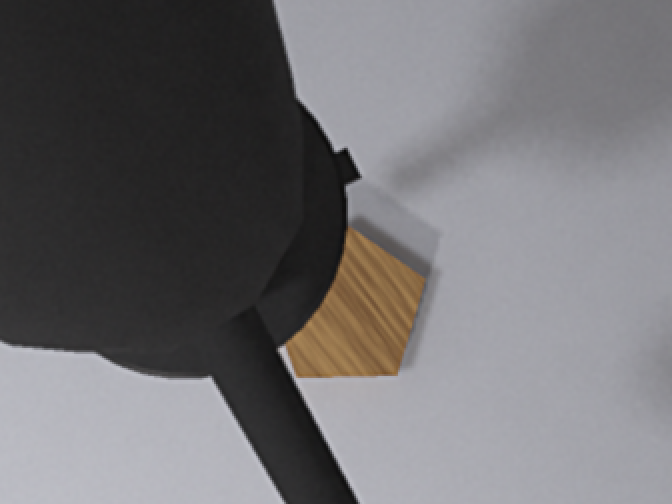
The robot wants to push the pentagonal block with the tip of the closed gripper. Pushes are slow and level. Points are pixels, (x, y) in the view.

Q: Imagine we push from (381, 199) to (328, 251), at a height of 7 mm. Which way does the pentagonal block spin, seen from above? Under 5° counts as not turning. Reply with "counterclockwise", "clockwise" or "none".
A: counterclockwise
